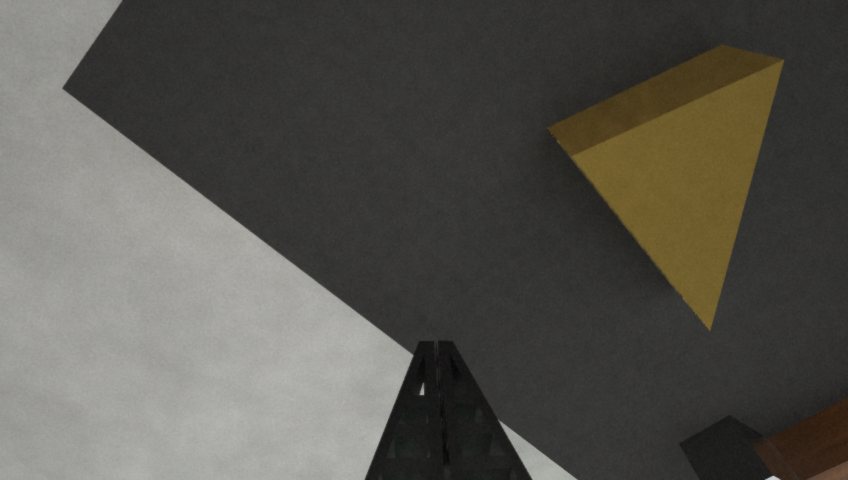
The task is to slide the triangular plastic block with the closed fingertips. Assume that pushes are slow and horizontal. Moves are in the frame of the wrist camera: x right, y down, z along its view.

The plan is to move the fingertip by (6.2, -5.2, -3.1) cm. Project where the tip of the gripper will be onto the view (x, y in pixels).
(661, 199)

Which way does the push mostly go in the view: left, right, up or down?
right

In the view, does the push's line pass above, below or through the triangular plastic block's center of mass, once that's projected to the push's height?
Through it

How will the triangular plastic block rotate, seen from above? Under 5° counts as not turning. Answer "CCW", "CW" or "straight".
straight

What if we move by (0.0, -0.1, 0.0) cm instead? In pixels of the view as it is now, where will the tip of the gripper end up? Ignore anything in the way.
(435, 353)
